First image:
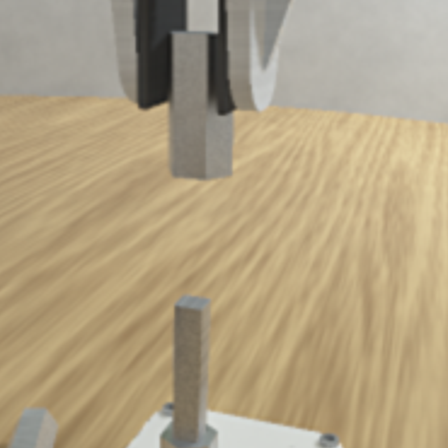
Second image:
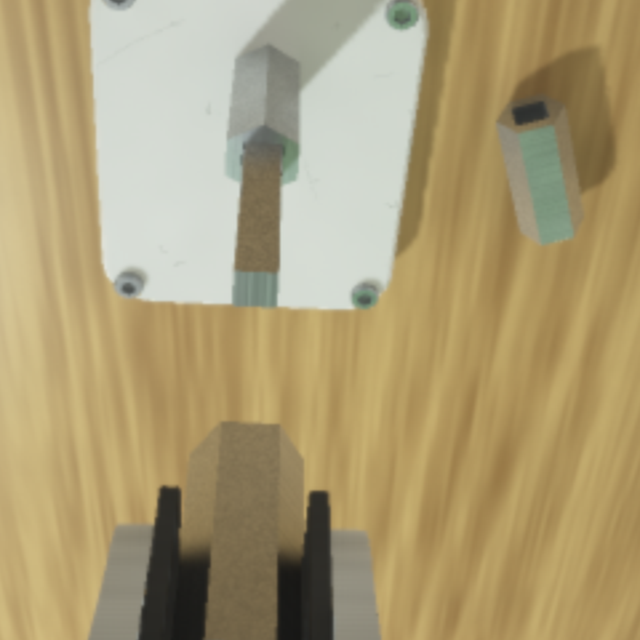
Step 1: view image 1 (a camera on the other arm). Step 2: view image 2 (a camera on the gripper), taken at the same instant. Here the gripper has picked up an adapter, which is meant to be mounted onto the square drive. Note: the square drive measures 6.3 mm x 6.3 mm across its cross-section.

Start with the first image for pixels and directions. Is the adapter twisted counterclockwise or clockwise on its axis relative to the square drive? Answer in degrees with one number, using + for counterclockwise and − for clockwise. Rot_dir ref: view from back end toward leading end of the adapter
28
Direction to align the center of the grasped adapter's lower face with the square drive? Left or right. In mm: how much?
left, 1.0 mm
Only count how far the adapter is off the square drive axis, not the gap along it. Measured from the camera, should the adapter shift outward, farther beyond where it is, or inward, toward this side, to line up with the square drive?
Inward
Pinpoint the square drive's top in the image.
(192, 302)
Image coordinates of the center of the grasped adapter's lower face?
(199, 173)
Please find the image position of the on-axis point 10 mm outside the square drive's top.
(193, 257)
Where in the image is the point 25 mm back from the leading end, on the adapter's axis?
(201, 50)
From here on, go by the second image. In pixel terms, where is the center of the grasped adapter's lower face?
(247, 454)
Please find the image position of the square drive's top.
(255, 289)
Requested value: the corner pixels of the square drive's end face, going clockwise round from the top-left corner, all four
(233, 270), (279, 273), (276, 308), (231, 305)
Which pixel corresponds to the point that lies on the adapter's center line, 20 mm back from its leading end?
(240, 600)
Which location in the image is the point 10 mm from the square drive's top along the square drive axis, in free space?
(252, 338)
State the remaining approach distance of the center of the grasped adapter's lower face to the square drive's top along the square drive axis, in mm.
27.1 mm
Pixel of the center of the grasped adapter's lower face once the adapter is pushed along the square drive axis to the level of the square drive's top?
(255, 307)
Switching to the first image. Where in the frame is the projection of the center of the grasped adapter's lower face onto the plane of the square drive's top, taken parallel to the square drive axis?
(197, 296)
